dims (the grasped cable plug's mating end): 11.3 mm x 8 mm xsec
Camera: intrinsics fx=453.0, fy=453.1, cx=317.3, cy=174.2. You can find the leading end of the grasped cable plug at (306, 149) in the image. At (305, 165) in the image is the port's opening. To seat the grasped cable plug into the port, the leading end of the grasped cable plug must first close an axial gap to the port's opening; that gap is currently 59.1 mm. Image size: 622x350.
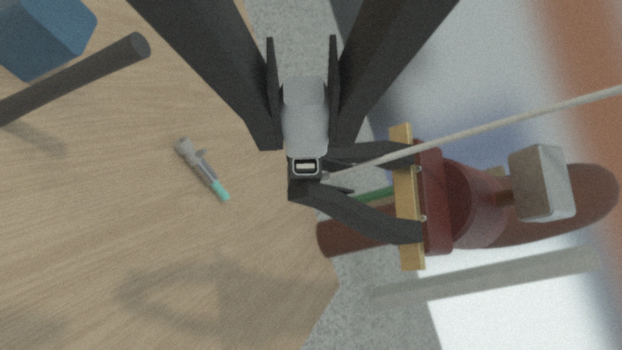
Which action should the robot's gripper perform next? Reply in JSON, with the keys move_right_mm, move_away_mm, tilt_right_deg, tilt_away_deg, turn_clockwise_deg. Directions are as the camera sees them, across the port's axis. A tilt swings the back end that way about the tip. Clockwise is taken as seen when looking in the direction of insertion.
{"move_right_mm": 1.5, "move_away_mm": 11.4, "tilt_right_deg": 7, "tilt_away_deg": -5, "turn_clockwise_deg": 0}
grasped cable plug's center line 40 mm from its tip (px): (303, 91)
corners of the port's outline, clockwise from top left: (293, 157), (316, 157), (317, 173), (294, 173)
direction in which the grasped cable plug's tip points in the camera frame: [-0.01, 0.35, 0.93]
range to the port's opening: 22.6 cm
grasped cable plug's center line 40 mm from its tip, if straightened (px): (317, 105)
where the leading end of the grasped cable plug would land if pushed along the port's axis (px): (297, 186)
